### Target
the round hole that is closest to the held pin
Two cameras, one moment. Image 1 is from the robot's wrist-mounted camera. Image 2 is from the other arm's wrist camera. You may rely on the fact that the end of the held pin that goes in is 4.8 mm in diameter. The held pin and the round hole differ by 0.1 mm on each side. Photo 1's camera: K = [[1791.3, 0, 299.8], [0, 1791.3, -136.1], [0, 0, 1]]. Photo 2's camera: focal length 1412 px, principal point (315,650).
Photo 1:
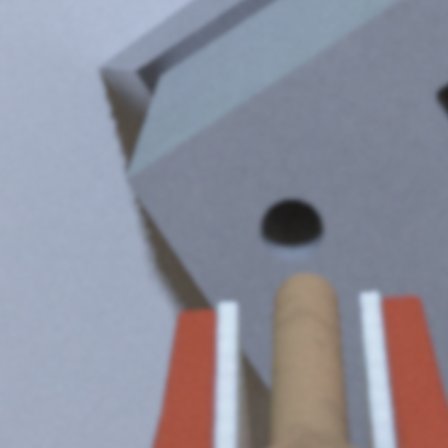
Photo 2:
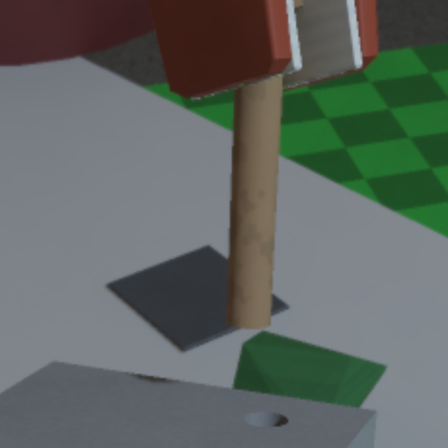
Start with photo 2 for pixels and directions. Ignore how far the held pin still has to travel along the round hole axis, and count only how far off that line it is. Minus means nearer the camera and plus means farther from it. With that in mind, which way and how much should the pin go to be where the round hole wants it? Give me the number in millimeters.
-1 mm

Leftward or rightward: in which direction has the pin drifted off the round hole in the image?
Leftward
